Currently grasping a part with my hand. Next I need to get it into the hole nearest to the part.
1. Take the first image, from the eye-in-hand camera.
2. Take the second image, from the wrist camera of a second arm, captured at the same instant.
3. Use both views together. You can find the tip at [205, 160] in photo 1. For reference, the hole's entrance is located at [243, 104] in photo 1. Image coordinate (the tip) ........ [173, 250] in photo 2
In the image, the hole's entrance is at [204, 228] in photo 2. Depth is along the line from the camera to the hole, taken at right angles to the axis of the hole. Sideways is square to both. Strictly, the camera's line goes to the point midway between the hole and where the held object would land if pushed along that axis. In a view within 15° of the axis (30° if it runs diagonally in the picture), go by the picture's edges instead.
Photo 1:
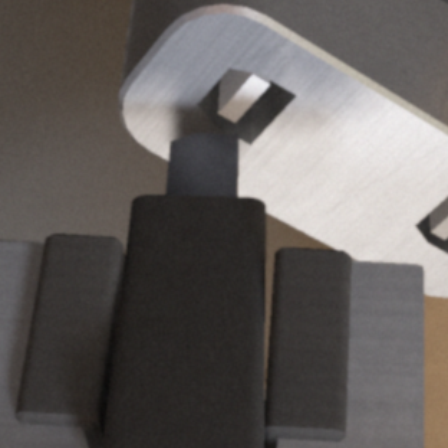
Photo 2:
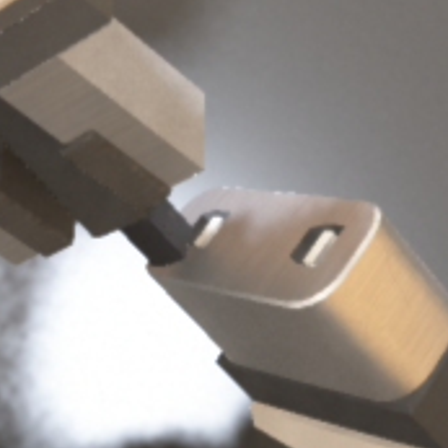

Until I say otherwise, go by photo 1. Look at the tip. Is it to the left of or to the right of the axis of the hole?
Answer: Left
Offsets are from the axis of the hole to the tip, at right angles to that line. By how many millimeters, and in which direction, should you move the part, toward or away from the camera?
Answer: 6.2 mm toward the camera
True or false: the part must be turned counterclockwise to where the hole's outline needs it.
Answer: False
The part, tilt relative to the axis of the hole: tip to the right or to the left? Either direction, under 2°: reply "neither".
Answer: neither
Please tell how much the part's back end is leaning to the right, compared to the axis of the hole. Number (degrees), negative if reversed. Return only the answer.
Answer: 0
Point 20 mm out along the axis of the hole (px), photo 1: [239, 237]
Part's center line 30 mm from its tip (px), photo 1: [191, 377]
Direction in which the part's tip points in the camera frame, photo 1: [-0.02, -0.73, 0.69]
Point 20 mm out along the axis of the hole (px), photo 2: [136, 151]
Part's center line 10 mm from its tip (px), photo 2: [138, 212]
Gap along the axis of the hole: 2.3 mm
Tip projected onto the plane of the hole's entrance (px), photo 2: [181, 258]
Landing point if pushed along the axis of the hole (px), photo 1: [205, 146]
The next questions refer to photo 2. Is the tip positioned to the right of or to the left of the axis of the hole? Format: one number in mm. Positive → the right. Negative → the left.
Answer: -6.8
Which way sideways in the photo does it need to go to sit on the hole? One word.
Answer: right
